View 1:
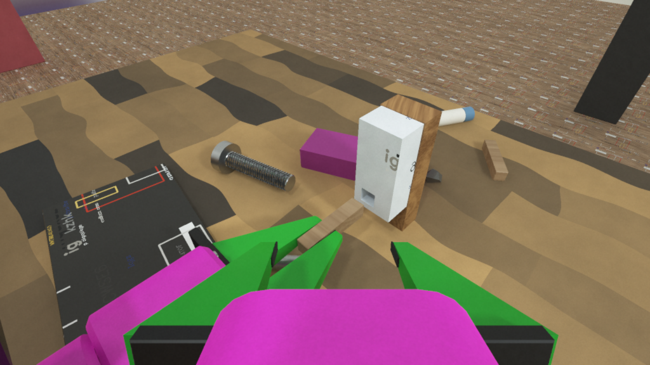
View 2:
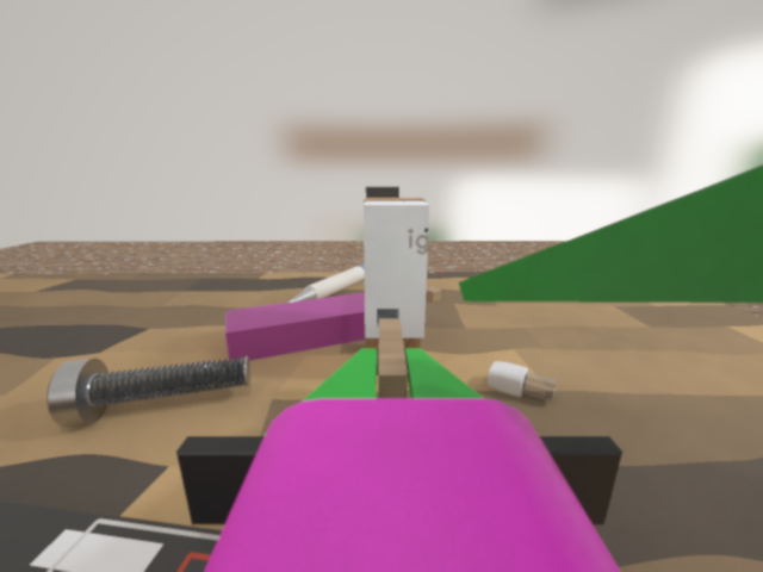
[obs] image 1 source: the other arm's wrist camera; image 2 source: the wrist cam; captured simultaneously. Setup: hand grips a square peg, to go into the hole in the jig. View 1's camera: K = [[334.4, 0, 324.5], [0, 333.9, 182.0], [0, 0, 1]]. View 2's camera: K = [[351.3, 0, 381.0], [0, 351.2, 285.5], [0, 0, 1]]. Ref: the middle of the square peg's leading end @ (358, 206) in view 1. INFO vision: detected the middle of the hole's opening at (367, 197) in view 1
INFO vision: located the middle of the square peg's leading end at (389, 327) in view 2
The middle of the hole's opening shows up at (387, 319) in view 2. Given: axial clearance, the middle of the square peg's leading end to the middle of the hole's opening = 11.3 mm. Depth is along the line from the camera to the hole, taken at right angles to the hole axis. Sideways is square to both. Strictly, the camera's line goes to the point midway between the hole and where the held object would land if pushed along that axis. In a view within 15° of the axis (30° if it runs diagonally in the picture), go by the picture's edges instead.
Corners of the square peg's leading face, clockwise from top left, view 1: (353, 198), (363, 204), (363, 214), (352, 207)
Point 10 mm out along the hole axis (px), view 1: (358, 204)
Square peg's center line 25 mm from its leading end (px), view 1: (333, 225)
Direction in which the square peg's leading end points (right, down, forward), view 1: [0.71, -0.48, 0.52]
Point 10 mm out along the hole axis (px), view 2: (388, 326)
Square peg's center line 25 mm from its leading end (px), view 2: (390, 351)
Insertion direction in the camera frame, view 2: [0.00, -0.30, 0.95]
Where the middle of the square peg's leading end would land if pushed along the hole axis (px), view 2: (389, 319)
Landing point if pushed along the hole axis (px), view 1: (368, 198)

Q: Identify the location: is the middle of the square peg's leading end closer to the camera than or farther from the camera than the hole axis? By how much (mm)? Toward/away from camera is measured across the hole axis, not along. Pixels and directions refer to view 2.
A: 0.2 mm farther

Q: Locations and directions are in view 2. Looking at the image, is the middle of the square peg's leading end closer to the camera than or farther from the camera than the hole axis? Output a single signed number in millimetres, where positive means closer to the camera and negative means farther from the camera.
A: -0.2

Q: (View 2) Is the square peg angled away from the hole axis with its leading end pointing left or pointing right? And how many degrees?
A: 0.0°
